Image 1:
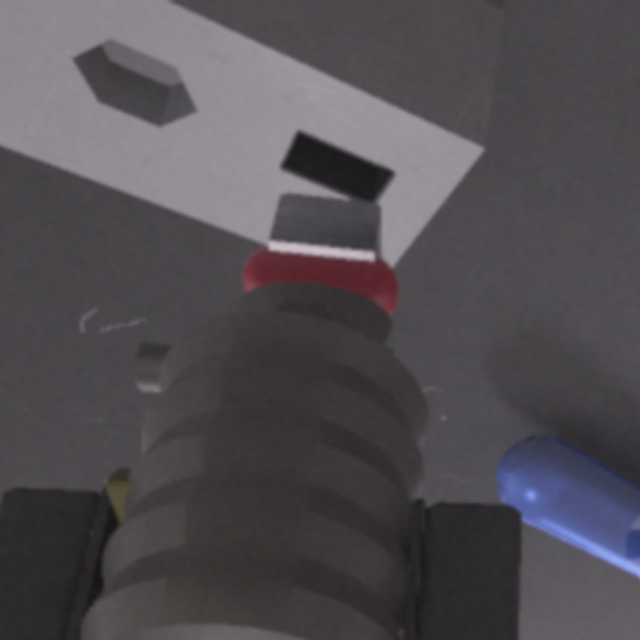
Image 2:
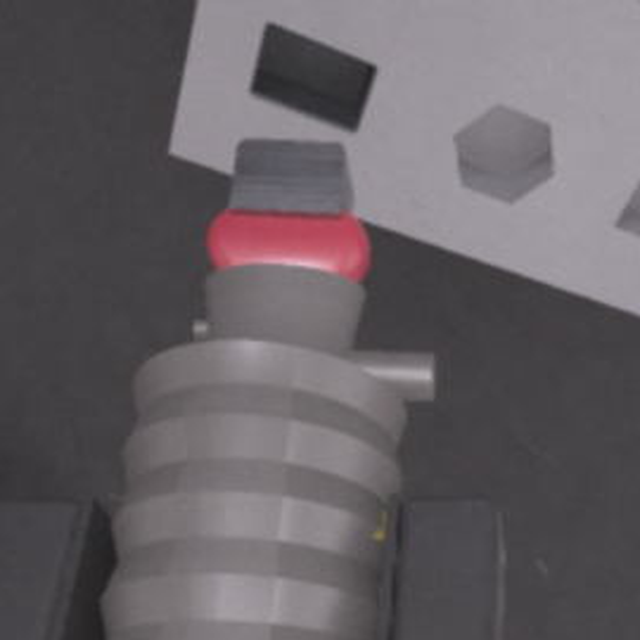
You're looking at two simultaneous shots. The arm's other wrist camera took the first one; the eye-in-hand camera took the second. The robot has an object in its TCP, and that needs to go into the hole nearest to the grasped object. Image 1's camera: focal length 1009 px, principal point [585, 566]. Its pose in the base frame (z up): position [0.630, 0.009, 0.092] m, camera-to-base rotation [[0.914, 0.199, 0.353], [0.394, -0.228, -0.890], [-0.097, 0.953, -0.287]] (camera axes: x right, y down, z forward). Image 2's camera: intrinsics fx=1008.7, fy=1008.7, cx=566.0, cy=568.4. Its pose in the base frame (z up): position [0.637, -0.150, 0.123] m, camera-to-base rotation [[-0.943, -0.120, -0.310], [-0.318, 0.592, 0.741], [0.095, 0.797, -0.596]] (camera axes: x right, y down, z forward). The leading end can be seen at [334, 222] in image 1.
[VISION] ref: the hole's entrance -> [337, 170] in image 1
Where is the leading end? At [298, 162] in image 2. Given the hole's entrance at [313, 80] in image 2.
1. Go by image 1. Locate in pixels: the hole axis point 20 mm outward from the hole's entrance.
[306, 326]
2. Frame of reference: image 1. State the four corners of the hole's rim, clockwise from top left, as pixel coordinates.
[299, 131], [394, 172], [372, 205], [281, 168]
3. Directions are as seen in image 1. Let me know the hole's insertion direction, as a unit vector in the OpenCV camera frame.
[0.10, -0.95, 0.29]
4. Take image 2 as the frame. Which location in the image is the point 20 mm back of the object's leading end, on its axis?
[281, 337]
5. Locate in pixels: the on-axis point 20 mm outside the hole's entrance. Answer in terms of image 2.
[301, 192]
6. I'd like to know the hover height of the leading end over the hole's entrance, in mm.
9 mm
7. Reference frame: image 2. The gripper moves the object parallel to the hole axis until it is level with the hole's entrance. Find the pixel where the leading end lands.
[304, 114]
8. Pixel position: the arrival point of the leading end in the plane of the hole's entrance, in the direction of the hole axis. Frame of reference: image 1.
[348, 151]
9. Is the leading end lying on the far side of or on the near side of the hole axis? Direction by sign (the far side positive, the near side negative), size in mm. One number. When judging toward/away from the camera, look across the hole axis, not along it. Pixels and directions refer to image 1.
-4
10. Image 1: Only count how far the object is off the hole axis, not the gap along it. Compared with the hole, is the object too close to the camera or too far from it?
Too close
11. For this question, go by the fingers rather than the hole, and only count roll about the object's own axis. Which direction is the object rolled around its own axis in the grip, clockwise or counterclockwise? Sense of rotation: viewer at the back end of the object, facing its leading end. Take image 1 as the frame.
Clockwise
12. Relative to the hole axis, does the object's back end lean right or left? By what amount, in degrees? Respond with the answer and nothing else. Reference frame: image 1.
0°
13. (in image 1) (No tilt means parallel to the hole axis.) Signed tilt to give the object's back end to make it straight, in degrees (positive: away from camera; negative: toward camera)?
+19°
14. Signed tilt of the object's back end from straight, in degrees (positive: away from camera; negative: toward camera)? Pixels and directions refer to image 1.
-19°
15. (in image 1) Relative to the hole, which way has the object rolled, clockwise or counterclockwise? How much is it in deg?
Counterclockwise, 23°
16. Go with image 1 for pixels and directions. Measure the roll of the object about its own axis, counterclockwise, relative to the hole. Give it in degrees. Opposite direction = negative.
23
